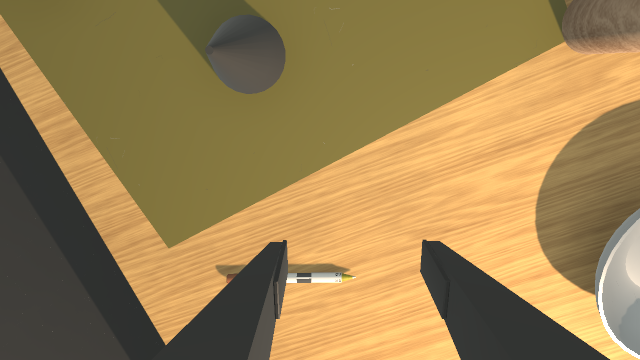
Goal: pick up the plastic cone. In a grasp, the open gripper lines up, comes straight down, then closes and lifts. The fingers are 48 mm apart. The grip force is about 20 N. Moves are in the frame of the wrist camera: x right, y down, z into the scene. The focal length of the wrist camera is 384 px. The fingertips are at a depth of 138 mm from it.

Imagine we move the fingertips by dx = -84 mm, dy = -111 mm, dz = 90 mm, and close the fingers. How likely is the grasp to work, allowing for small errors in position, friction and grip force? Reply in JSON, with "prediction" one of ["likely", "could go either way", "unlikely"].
{"prediction": "could go either way"}
